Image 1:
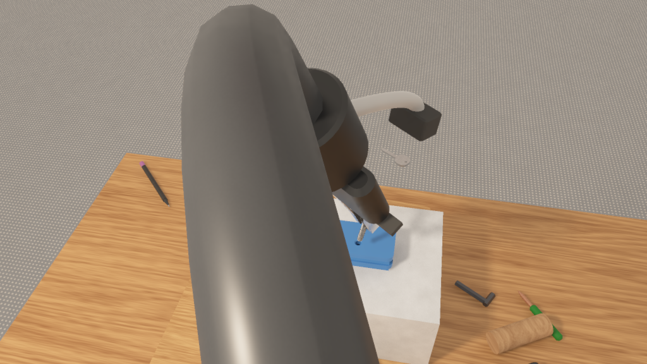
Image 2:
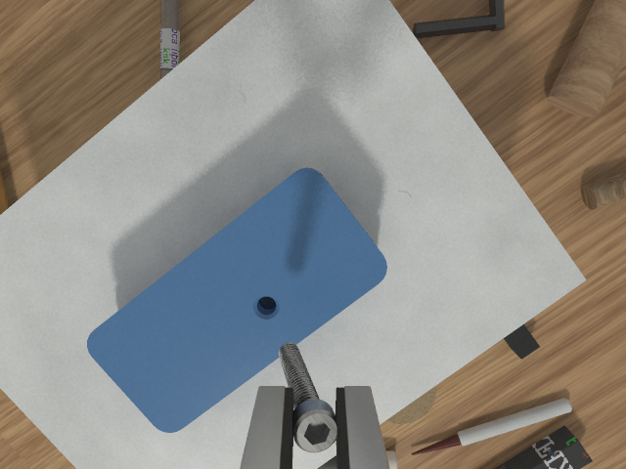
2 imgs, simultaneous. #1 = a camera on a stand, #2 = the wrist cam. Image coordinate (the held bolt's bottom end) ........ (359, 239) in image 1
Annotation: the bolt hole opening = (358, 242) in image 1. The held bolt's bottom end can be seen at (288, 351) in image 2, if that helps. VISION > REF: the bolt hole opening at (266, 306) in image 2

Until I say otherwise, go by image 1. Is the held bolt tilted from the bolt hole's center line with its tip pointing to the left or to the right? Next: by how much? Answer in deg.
Left, 9°

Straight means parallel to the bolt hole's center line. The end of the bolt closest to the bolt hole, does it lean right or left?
It leans left.

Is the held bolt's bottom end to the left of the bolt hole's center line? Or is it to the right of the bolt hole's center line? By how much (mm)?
Right, 1.5 mm

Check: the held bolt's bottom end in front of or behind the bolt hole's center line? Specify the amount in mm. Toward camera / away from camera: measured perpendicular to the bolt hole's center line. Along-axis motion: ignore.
In front, 10.5 mm

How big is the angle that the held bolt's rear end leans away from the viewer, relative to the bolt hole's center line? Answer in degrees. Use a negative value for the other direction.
-7

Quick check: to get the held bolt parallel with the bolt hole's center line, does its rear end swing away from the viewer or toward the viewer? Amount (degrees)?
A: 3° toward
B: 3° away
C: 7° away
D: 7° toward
C
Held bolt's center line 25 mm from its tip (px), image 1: (364, 227)
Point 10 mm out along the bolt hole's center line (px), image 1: (358, 236)
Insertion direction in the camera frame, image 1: [0.02, 0.69, 0.72]
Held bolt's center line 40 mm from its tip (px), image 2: (316, 430)
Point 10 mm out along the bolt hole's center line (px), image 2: (262, 317)
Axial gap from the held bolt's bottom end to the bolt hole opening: 19.8 mm
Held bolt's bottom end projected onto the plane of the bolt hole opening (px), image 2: (292, 326)
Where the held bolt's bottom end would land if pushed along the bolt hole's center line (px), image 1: (359, 250)

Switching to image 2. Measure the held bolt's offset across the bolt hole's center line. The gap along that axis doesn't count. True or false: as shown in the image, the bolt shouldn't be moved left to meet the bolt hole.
False

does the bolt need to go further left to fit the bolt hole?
yes
